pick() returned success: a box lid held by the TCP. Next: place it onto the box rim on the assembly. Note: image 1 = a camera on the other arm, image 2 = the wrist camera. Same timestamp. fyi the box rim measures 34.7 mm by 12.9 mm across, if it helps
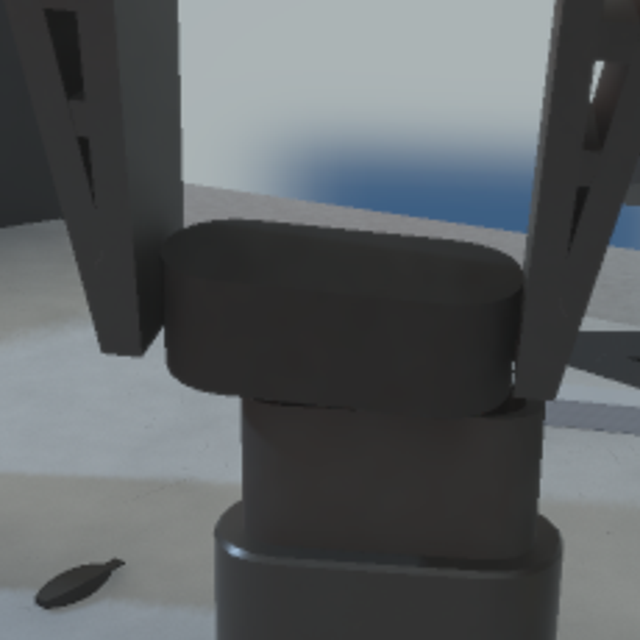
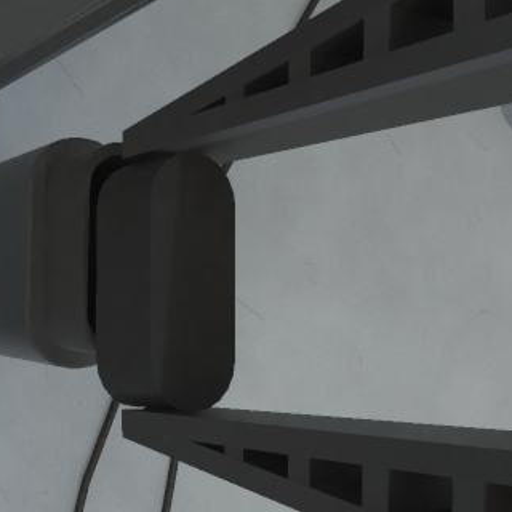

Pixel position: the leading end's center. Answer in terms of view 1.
(339, 369)
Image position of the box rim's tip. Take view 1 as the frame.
(393, 392)
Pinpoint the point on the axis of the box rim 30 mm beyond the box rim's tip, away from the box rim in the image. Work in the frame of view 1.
(401, 126)
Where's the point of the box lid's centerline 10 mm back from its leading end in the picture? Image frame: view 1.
(342, 289)
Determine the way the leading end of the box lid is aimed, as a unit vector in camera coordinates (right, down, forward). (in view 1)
[-0.08, 0.88, 0.46]
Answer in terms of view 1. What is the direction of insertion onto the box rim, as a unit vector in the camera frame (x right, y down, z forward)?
[-0.04, 0.96, 0.28]
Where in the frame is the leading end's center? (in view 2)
(137, 286)
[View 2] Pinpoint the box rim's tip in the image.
(120, 249)
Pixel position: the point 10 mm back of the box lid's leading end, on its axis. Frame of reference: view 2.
(178, 283)
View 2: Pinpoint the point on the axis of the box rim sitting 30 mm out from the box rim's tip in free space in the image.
(218, 241)
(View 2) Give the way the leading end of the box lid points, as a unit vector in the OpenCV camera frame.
[-0.52, 0.00, 0.85]
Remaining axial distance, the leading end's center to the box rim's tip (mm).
3 mm
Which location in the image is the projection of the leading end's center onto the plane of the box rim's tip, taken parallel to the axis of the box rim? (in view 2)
(129, 286)
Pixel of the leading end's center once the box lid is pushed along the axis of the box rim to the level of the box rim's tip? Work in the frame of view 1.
(339, 394)
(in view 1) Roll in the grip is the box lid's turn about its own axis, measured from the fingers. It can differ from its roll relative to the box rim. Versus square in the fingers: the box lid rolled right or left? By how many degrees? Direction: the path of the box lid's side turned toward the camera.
0.0 degrees
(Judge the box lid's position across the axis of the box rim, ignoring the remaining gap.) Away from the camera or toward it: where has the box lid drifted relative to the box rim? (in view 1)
Toward it
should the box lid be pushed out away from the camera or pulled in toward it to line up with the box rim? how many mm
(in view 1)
pushed out away from the camera, 1 mm
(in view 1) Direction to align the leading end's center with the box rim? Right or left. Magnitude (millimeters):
Right, 6 mm
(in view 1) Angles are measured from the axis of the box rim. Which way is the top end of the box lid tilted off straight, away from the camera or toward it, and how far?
Toward the camera, 11.6 degrees
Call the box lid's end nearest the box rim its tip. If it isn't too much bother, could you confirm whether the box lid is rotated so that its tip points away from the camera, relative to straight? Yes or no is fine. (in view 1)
Yes
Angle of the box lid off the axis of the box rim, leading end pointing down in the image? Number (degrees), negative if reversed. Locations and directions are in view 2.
+2.0
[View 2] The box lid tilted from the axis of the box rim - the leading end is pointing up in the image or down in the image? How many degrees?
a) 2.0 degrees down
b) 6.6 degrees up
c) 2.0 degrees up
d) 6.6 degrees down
a
